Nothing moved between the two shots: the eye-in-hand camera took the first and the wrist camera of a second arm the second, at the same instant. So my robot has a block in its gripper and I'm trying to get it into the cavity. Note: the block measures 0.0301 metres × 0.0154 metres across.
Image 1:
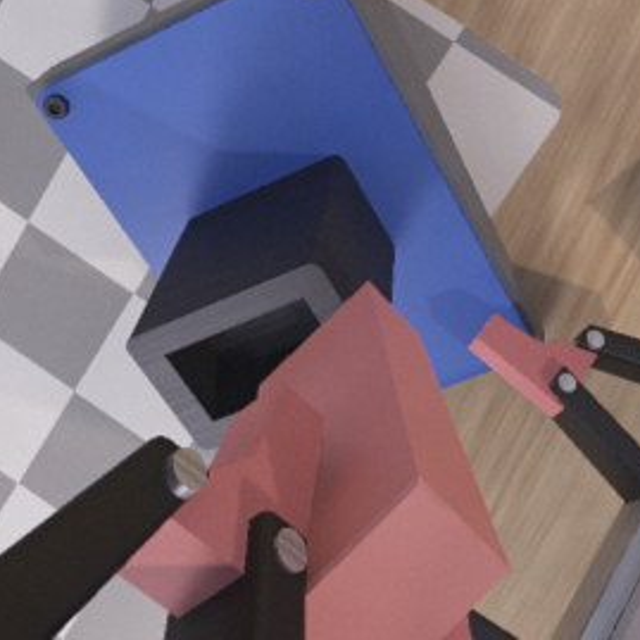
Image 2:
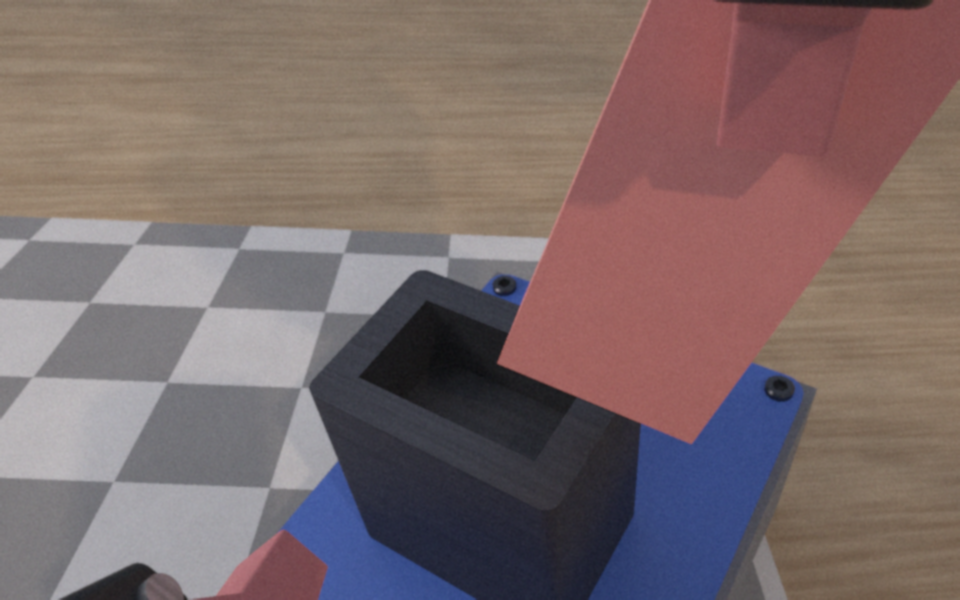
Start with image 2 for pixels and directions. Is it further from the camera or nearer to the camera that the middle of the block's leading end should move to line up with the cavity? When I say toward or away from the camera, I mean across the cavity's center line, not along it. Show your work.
Image 2: leading end at (601, 371), cavity at (475, 372)
Image 1: leading end at (339, 358), cavity at (256, 362)
Let g be the gap along the axis, d the offset away from image 2's camera, and s the offset to the right in image 2
s ≈ 20.3 mm
In image 2 it looks -2.9 mm out along the axis: 0.64 g + 0.77 d - 0.09 s = -2.9
In image 1 it looks -4.5 mm out along the axis: 0.66 g - 0.18 d - 0.73 s = -4.5
Solving: g = 12.4 mm, d = -11.7 mm
So: further
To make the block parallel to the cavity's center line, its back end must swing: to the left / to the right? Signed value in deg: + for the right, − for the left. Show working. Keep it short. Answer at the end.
Leading end at (601, 371)
30 mm back along its center line: (686, 216)
If it were straight, that would be at (603, 219)
The difference has a component of 86.7 px to the right
At about 8.01 px/mm, that's 86.7 / 8.01 = 10.8 mm
Its back end leans asin(10.8 / 30) = 21° that way, so its leading end points to the left
So: -21
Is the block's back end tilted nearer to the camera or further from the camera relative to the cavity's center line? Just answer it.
further
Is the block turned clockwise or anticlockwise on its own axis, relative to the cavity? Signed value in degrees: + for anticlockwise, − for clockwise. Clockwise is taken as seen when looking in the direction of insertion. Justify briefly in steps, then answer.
Across its leading end, its midline runs from (512, 334) to (690, 408)
Matched to the cavity, that would run from (522, 320) to (684, 424)
So it's rolled about 16° anticlockwise
So: +16
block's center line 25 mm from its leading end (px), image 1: (345, 409)
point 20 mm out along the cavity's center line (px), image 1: (237, 429)
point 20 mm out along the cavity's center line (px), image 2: (462, 292)
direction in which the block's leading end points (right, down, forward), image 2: [-0.27, 0.71, 0.65]
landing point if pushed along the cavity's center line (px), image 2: (600, 418)
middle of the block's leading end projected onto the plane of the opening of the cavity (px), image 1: (345, 319)
